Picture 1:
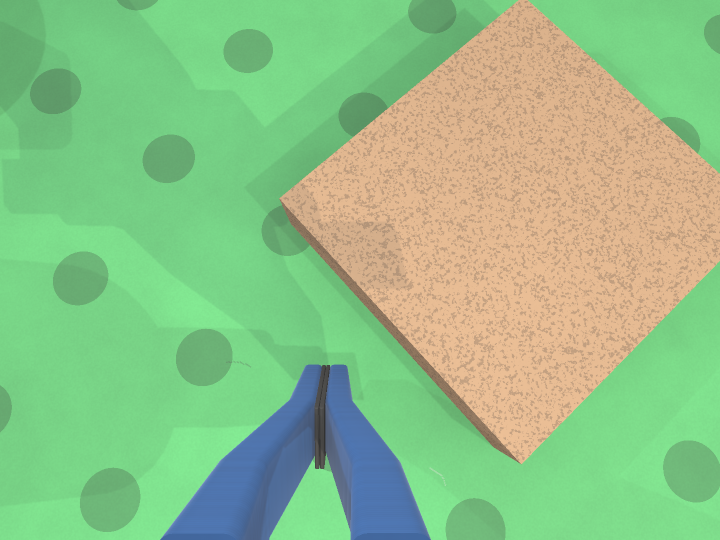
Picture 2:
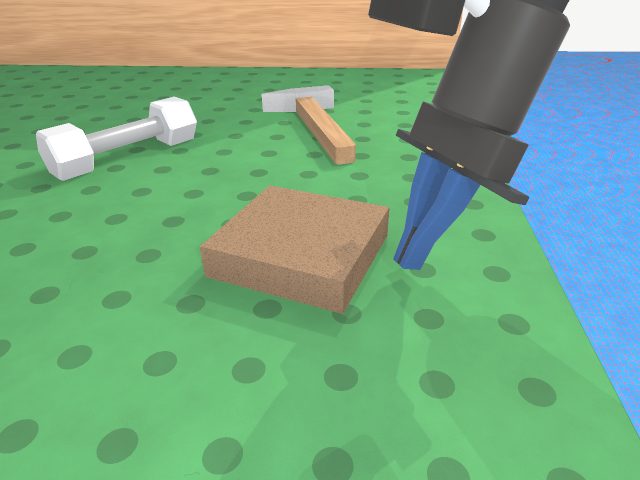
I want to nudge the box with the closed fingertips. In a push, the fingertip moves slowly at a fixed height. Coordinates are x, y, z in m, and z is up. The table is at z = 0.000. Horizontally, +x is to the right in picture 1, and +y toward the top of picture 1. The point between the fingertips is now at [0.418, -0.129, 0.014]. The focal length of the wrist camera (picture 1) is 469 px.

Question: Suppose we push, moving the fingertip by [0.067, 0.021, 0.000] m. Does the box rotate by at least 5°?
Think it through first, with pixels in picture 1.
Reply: The push goes from [326, 390] to [516, 329].
In picture 1, it goes mostly right.
The center of mass is at [508, 219].
The push's line passes below the center of mass.
Pushing right, below the center of mass, turns it counterclockwise.
Answer: Yes
